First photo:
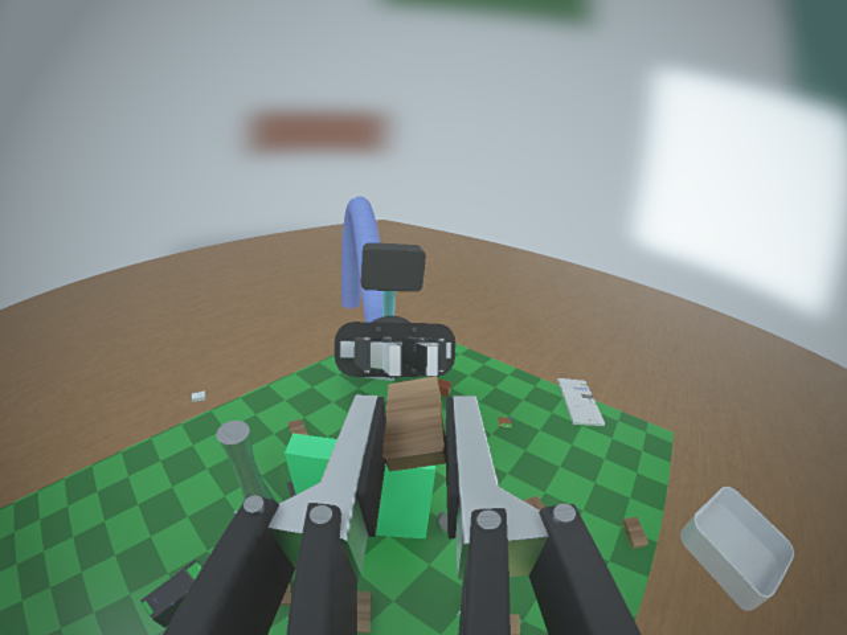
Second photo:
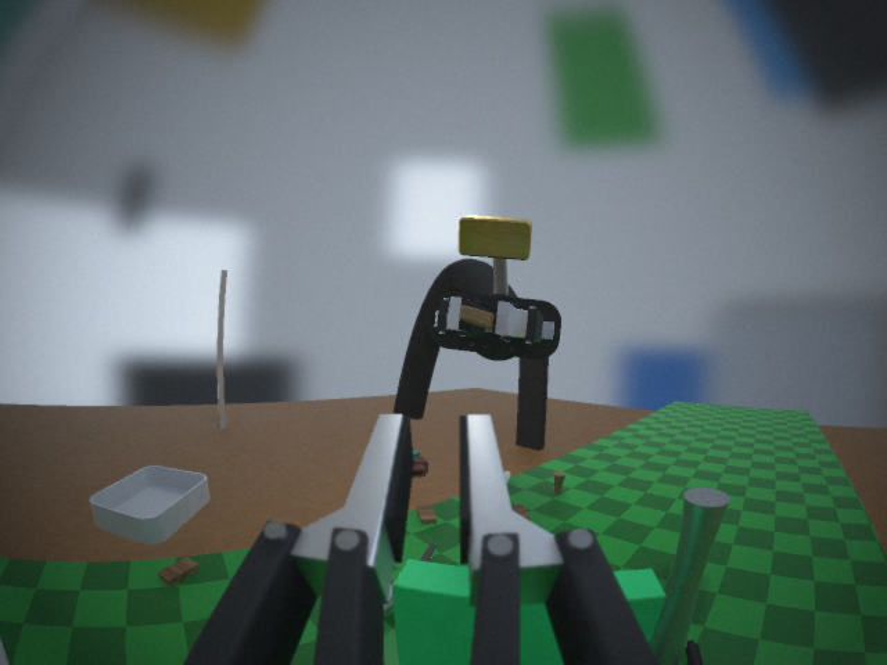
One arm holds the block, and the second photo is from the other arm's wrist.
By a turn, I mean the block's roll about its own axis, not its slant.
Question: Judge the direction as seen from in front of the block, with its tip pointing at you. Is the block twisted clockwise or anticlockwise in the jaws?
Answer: clockwise

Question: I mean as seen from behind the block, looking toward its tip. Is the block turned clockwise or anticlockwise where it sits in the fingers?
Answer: anticlockwise

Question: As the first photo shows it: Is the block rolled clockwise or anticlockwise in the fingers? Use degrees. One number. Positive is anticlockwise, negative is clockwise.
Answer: 10

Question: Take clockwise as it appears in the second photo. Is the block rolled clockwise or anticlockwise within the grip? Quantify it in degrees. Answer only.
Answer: clockwise, 10°

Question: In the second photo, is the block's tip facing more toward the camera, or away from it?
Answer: toward
